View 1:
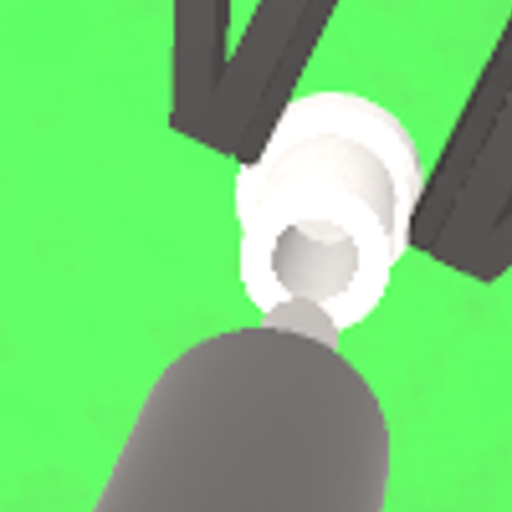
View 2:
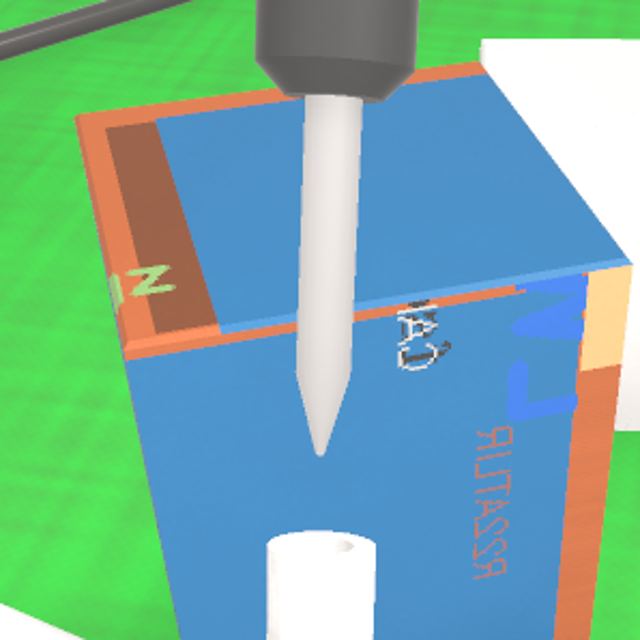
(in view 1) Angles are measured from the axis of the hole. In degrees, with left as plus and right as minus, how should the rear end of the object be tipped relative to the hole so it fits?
-2°
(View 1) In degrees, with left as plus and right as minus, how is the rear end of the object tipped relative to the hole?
+2°
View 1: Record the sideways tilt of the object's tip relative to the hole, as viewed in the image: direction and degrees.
Right, 2°
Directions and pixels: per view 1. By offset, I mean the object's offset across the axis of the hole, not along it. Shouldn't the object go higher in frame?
Yes
